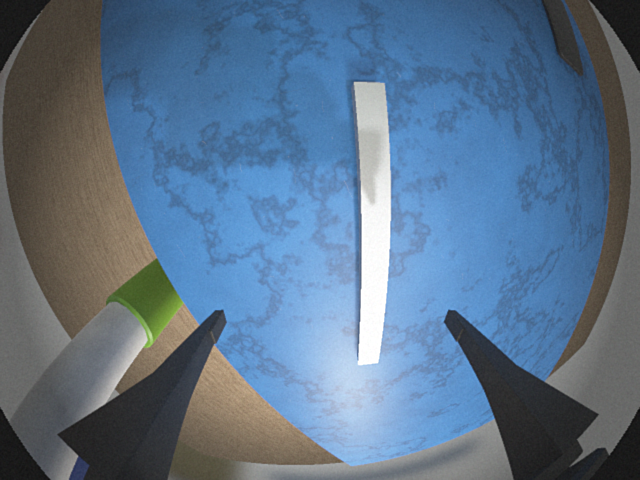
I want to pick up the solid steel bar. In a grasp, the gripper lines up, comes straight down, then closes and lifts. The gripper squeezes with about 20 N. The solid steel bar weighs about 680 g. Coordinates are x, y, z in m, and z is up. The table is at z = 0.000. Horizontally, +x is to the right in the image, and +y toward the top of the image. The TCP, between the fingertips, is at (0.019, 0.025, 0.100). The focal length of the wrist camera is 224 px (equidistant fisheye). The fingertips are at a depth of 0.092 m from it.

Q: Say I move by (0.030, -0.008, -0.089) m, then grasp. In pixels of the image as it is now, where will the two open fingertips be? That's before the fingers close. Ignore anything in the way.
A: (303, 252) and (425, 254)

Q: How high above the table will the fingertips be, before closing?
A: 0.011 m

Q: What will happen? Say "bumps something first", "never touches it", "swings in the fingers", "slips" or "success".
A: success

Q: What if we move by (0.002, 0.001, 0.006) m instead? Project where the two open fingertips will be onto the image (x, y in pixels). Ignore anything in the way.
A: (224, 323) and (455, 321)

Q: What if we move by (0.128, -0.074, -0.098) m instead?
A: (404, 308) and (480, 300)

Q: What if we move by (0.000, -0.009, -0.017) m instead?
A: (239, 308) and (428, 308)

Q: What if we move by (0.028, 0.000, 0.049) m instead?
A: (266, 426) and (540, 374)
